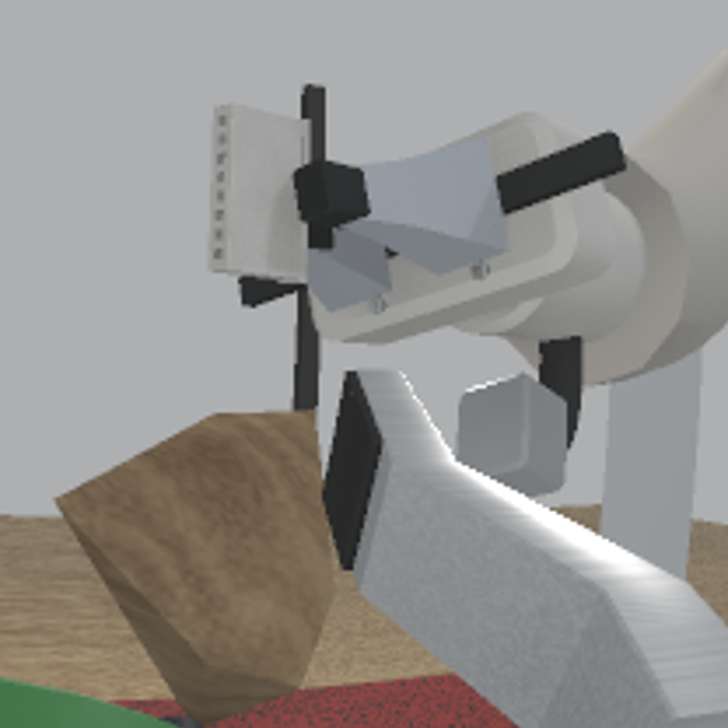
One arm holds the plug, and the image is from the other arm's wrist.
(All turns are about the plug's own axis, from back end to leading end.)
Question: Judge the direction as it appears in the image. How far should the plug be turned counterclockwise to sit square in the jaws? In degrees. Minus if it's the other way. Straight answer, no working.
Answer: 14
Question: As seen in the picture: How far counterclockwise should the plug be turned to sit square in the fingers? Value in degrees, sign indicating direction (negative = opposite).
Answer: 14
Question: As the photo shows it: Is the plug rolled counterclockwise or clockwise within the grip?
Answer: clockwise
